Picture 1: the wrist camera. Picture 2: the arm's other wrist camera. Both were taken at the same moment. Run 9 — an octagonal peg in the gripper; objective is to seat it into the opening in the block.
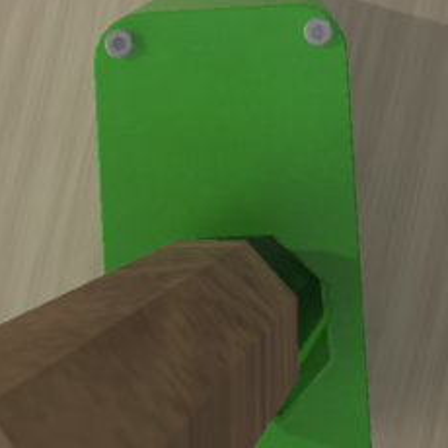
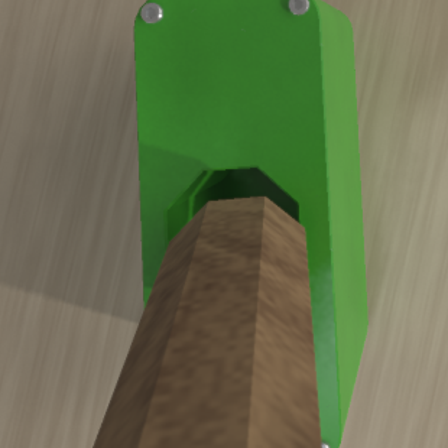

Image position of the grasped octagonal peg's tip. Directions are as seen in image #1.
(211, 333)

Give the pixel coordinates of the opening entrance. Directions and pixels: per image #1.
(240, 329)

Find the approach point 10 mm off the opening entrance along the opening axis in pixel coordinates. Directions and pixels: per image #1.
(238, 354)

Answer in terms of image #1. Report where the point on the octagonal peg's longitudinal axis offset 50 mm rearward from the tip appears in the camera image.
(97, 435)

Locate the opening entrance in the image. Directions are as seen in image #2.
(232, 235)

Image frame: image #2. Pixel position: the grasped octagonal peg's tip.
(240, 260)

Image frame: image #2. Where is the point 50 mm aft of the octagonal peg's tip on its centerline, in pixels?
(221, 400)

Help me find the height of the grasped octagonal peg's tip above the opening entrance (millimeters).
9.7 mm

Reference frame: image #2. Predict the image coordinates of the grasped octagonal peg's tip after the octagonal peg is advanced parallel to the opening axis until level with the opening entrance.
(251, 249)

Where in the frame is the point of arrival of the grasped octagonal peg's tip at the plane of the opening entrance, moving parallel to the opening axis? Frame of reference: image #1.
(214, 310)

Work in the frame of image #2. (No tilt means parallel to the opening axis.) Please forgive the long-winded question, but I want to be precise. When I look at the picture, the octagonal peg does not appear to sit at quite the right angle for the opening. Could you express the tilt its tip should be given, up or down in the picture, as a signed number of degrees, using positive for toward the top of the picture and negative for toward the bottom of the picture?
-10°

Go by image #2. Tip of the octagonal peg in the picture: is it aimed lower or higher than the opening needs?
higher

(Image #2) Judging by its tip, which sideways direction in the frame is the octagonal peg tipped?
Left

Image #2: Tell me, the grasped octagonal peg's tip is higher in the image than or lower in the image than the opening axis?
lower

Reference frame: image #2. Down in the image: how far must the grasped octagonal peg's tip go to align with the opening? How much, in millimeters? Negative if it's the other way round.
-3.5
